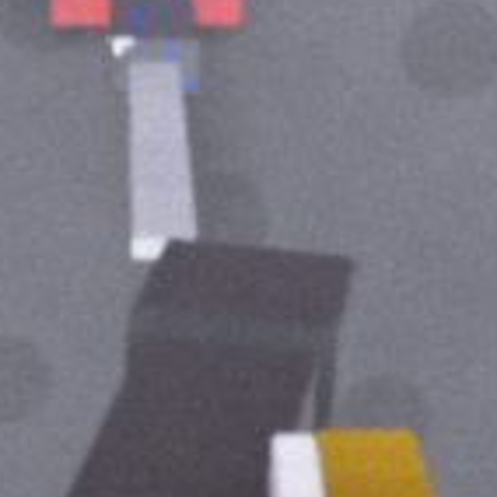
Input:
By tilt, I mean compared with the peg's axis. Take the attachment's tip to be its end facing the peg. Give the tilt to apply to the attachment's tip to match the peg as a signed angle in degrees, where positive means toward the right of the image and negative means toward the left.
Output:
-12°

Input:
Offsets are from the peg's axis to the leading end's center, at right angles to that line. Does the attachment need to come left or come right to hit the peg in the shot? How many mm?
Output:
Left, 6 mm

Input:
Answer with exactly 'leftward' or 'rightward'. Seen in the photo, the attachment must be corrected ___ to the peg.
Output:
leftward

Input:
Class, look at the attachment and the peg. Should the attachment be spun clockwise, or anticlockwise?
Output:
anticlockwise

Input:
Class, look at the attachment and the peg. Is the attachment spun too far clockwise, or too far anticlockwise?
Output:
clockwise

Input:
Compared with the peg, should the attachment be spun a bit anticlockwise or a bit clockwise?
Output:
anticlockwise

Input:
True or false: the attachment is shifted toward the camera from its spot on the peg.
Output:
True
